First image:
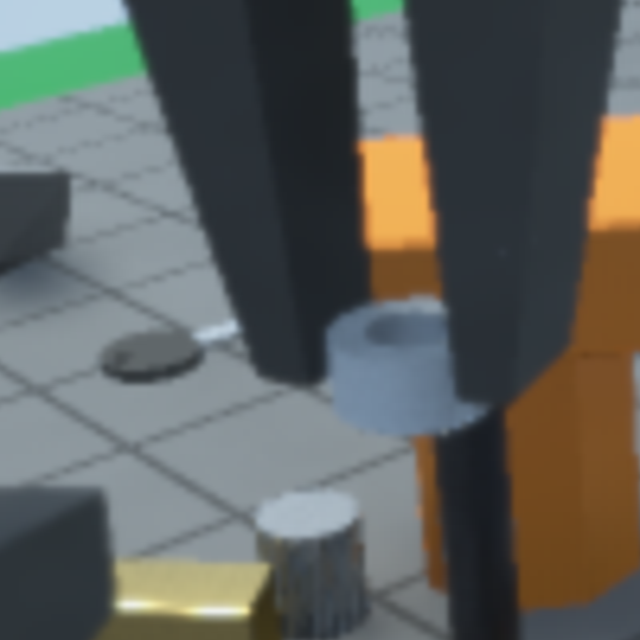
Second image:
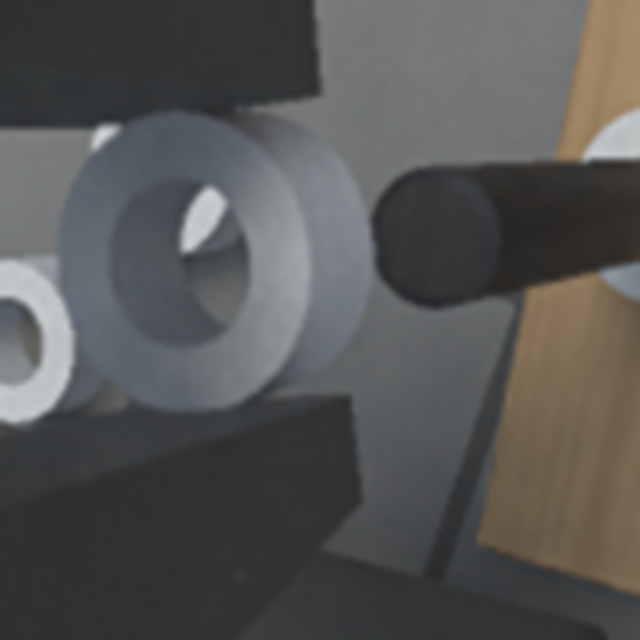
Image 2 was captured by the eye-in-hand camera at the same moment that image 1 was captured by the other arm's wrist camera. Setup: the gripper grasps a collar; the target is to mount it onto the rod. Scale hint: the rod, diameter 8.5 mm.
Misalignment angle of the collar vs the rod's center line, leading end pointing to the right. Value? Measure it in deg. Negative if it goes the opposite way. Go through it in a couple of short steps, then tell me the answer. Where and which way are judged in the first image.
Leading end at (414, 401)
10 mm back along its center line: (407, 314)
If it were straight, that would be at (406, 314)
The difference has a component of 1.6 px to the right
At about 9.62 px/mm, that's 1.6 / 9.62 = 0.2 mm
Its tail end leans asin(0.2 / 10) = 1° that way, so its leading end points to the left
=> -1

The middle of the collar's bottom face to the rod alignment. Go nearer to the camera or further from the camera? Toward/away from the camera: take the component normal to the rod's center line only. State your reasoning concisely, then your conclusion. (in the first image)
The first image: leading end at (414, 401), rod at (463, 362)
The second image: leading end at (249, 251), rod at (427, 238)
Let g be the gap along the axis, d the offset away from the first image's camera, and s the offset to the right in the first image
s ≈ -5.7 mm
In the first image it looks -3.8 mm out along the axis: 0.92 g + 0.39 d + 0.01 s = -3.8
In the second image it looks 11.0 mm out along the axis: 0.41 g - 0.83 d - 0.38 s = 11.0
Solving: g = 0.4 mm, d = -10.5 mm
=> Further

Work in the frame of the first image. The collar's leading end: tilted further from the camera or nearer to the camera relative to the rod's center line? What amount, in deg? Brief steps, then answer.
Leading end at (414, 401)
10 mm back along its center line: (407, 314)
If it were straight, that would be at (406, 314)
The difference has a component of 0.3 px nearer to the camera
At about 3.48 px/mm, that's 0.3 / 3.48 = 0.1 mm
Its tail end leans asin(0.1 / 10) = 1° that way, so its leading end points further from the camera
=> 1° further
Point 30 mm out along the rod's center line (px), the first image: (443, 100)
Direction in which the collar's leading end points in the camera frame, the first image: [0.05, 0.94, 0.35]
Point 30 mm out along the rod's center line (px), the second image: (146, 280)
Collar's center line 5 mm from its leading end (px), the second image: (207, 258)
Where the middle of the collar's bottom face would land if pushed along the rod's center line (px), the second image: (251, 251)
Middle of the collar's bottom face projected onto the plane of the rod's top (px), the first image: (414, 404)

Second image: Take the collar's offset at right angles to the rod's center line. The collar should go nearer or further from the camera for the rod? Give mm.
Nearer, 11.9 mm.

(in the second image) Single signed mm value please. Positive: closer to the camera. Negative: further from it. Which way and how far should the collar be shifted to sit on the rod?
11.9
